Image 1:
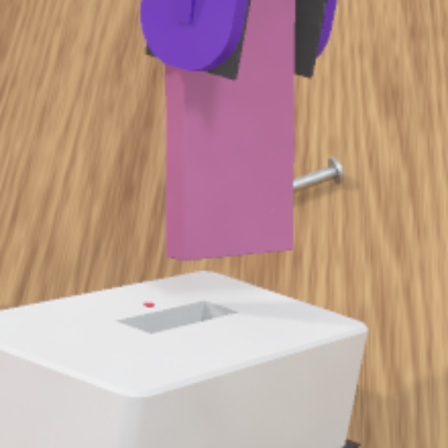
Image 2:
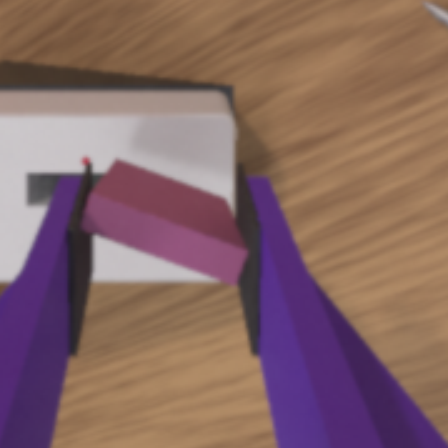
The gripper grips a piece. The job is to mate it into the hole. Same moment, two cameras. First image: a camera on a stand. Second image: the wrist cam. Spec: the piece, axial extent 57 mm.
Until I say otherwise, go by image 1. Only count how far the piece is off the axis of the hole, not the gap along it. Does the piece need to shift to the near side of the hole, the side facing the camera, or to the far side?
near
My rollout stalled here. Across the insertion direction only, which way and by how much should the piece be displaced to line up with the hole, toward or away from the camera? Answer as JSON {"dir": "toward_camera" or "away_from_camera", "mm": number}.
{"dir": "toward_camera", "mm": 16.5}
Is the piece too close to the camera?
No.
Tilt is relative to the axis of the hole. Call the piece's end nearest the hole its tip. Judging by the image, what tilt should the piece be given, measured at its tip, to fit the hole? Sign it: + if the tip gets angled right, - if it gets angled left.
-10°
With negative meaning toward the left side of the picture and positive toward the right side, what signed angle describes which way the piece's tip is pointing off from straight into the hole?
+10°
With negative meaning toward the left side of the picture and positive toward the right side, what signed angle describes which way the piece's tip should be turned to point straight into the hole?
-10°
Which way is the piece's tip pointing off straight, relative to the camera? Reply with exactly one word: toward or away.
toward
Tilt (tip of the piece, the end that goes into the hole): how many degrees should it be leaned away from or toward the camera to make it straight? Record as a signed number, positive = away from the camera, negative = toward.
6°
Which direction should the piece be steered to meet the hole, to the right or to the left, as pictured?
It should be steered to the left.
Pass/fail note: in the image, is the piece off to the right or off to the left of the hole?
Off to the right
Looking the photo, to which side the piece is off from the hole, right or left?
Right
